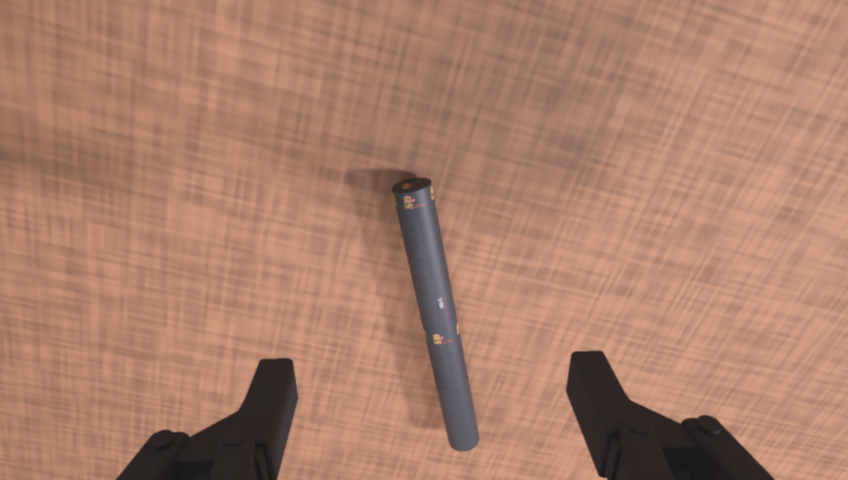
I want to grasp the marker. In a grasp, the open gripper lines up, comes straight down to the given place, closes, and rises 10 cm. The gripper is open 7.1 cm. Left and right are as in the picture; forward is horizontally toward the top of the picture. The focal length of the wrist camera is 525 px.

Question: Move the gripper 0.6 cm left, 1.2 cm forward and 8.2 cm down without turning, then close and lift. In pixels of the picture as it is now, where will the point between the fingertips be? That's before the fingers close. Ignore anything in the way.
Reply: (409, 211)

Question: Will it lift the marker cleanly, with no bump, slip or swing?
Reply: No.
